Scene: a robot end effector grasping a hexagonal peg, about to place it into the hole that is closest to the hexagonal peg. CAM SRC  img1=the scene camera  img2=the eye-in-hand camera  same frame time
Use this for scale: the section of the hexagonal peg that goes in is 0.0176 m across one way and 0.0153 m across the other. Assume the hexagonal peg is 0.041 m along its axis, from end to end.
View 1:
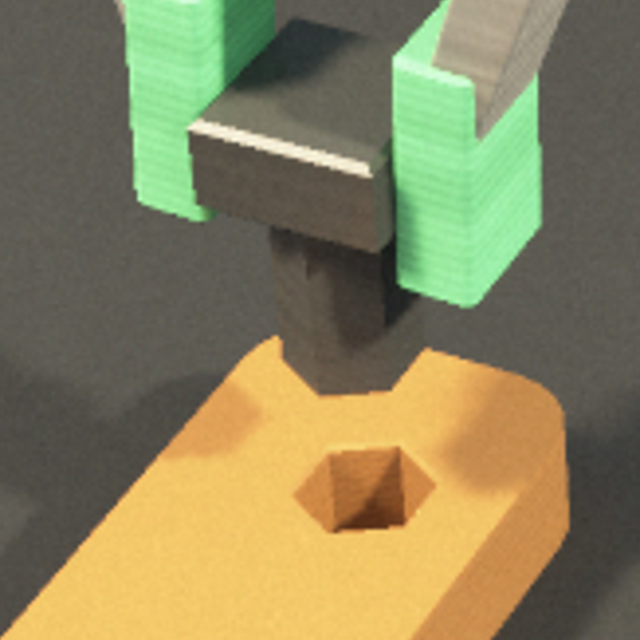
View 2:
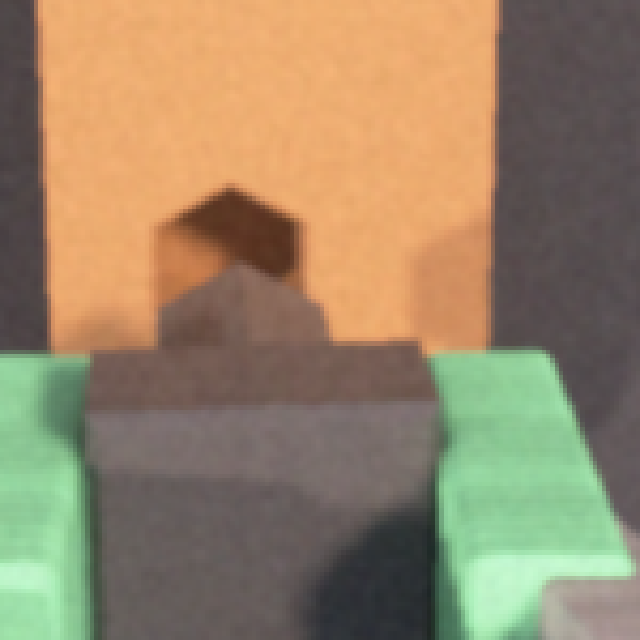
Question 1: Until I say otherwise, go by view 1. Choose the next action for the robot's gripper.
It's lined up and straight, so push it straight in.
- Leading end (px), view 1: (354, 361)
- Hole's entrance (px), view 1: (365, 485)
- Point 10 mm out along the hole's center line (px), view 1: (359, 422)
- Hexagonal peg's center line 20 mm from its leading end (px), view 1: (342, 229)
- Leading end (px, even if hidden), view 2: (239, 347)
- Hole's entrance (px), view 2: (231, 271)
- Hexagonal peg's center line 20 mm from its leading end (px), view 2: (251, 443)
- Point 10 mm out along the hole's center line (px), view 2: (235, 308)
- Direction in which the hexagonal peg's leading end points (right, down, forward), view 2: [-0.08, -0.25, 0.96]
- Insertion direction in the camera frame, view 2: [-0.07, -0.25, 0.96]
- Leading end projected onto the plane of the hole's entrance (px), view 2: (231, 271)
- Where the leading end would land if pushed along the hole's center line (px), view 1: (365, 485)
